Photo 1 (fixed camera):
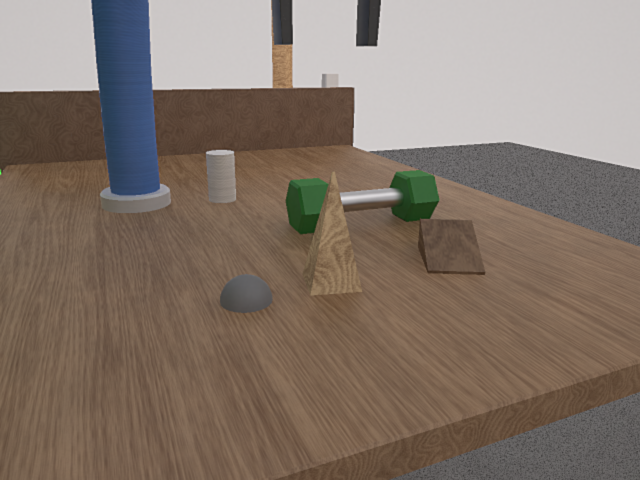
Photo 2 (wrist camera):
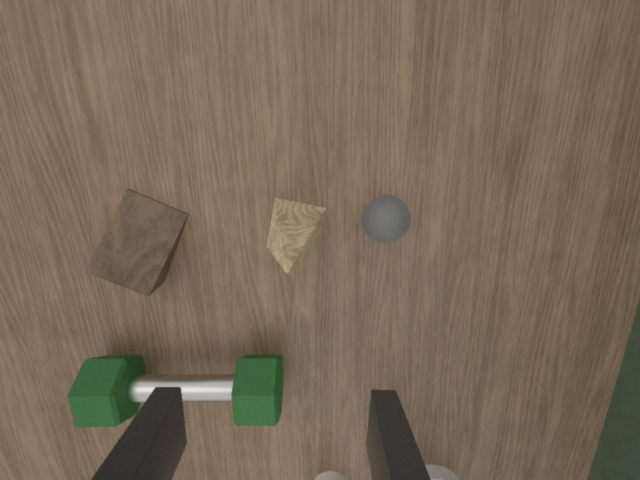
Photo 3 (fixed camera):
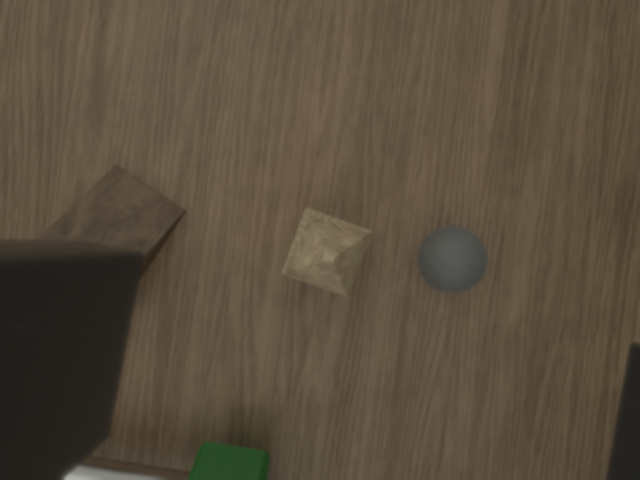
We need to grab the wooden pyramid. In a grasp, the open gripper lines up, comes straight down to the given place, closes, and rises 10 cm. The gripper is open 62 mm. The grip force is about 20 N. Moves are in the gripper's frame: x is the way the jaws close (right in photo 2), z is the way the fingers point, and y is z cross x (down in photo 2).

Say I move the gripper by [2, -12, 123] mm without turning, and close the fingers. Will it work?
Yes

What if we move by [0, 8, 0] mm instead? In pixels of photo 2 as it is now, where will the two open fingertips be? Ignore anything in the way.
[186, 434] and [366, 436]

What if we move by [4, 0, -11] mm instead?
[185, 447] and [388, 448]

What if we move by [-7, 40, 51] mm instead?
[214, 399] and [334, 400]

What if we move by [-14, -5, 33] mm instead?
[177, 344] and [323, 347]

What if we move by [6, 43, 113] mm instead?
[258, 336] and [347, 338]

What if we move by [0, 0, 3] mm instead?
[187, 408] and [367, 411]

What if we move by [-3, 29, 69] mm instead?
[228, 358] and [339, 360]

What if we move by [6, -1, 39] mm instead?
[230, 344] and [369, 347]
